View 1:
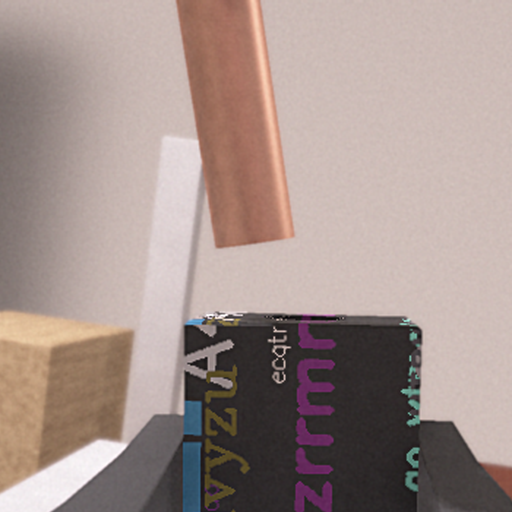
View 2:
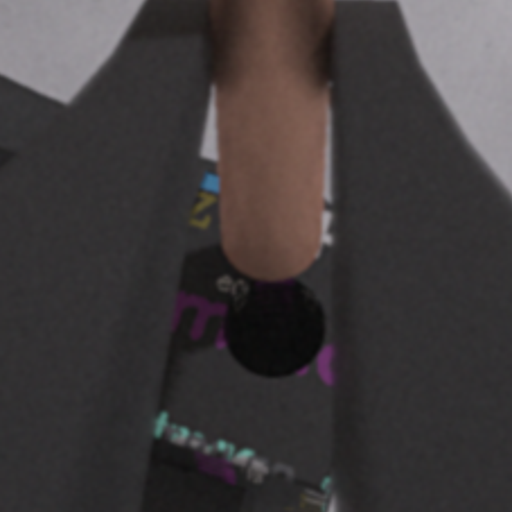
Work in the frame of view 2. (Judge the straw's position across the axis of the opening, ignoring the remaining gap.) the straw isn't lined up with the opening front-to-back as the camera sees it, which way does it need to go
forward, toward the camera
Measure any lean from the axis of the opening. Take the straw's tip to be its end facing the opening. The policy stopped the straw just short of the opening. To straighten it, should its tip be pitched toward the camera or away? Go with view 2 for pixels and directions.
Its tip should be pitched away from the camera.
